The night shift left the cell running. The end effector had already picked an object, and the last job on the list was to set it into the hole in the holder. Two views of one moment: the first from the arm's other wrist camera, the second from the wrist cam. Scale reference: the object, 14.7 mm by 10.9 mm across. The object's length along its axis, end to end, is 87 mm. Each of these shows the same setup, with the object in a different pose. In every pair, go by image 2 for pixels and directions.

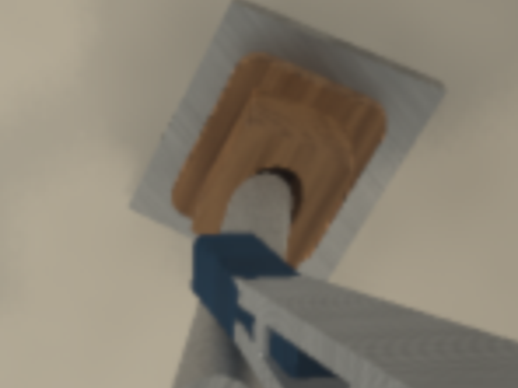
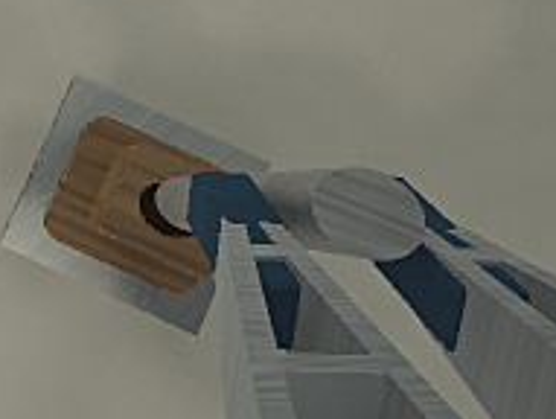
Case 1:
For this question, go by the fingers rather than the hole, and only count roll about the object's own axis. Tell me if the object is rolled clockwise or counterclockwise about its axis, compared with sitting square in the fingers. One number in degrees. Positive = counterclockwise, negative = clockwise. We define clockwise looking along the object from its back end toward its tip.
-20
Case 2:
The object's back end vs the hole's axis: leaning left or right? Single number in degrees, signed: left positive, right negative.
-2
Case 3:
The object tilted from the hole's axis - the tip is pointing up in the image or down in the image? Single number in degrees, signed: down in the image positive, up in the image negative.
0
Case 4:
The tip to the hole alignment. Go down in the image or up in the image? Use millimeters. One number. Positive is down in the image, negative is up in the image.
1.5

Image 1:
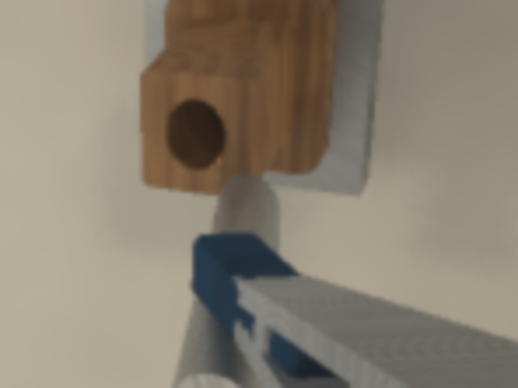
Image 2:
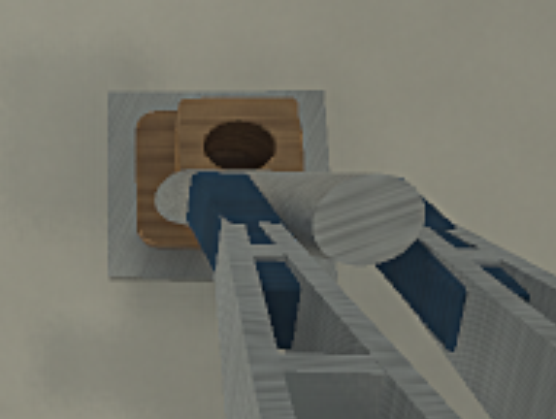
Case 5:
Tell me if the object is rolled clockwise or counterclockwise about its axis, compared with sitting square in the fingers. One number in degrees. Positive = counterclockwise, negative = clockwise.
20
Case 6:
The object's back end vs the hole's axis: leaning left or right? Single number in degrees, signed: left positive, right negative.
-11
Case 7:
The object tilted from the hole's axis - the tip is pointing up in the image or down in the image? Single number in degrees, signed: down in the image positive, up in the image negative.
-13
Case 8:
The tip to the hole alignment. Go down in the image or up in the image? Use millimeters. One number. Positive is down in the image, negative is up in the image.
-11.6

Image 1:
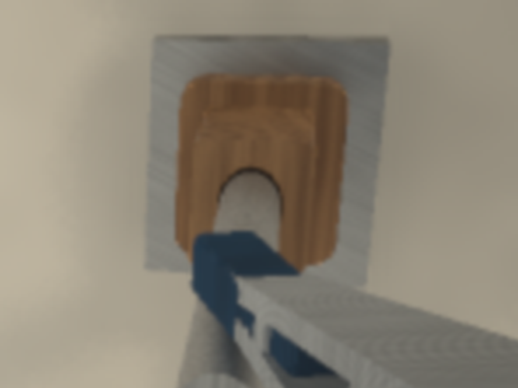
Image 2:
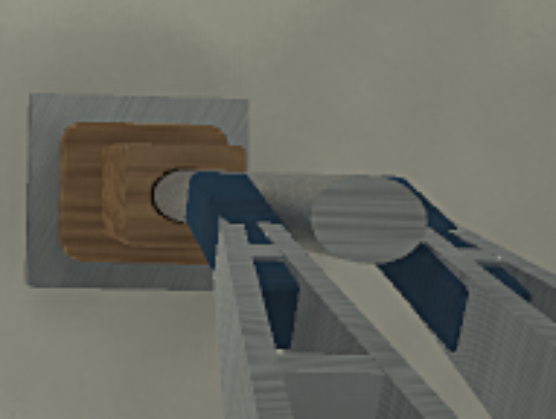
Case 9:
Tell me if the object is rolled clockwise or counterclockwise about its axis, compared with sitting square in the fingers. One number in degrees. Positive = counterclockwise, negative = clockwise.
0
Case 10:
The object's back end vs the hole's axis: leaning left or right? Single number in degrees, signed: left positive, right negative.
0
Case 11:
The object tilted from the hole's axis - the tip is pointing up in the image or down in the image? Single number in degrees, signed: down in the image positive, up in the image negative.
0
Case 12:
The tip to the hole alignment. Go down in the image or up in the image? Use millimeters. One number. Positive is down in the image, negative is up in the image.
0.0

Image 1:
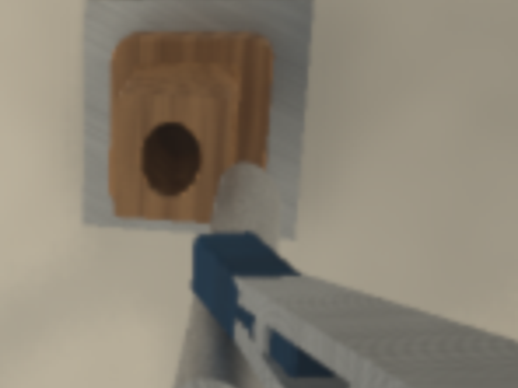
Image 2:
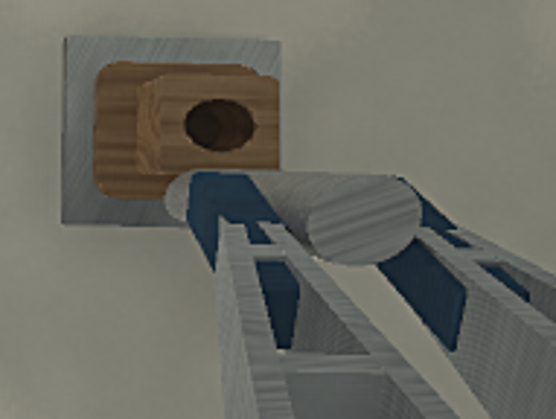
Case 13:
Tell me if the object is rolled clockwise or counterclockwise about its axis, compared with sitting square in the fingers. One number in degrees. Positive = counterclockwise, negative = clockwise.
20
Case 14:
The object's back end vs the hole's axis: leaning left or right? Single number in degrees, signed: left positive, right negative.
0
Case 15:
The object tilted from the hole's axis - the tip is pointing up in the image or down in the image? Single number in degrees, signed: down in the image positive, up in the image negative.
0
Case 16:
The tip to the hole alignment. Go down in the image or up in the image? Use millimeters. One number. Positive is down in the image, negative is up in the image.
-14.9

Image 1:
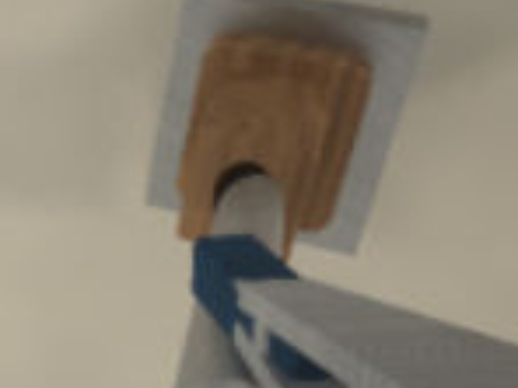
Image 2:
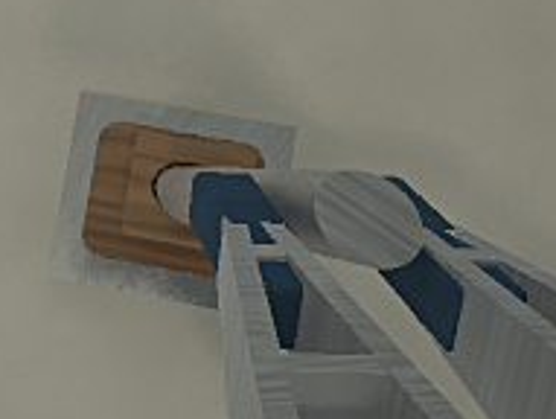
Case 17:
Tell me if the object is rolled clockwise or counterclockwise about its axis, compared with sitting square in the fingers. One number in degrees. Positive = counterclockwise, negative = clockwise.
-32
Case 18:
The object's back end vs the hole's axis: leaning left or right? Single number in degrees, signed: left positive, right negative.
-11
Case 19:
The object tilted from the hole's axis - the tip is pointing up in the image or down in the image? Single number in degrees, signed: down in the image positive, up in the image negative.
-6
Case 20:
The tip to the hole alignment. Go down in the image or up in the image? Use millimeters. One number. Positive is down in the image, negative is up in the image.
-1.7

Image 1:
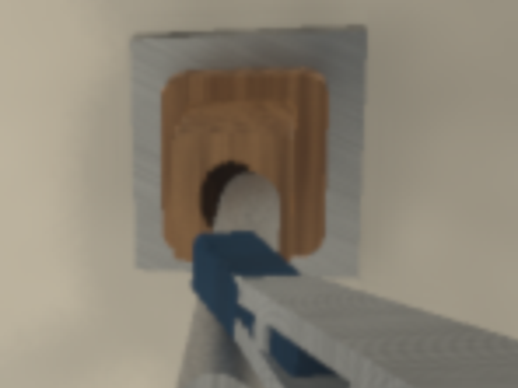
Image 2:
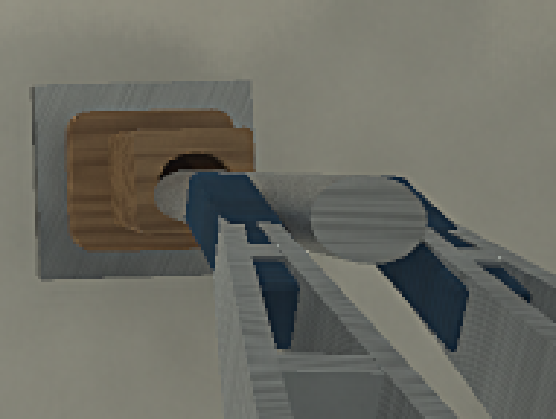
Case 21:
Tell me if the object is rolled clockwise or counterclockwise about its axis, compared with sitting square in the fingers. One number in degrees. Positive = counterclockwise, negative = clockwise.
0
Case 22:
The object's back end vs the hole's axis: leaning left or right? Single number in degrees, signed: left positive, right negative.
0
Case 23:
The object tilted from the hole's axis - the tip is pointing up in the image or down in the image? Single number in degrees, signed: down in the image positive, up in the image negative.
0
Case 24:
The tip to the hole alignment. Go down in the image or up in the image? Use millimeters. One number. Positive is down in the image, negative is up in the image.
-3.3
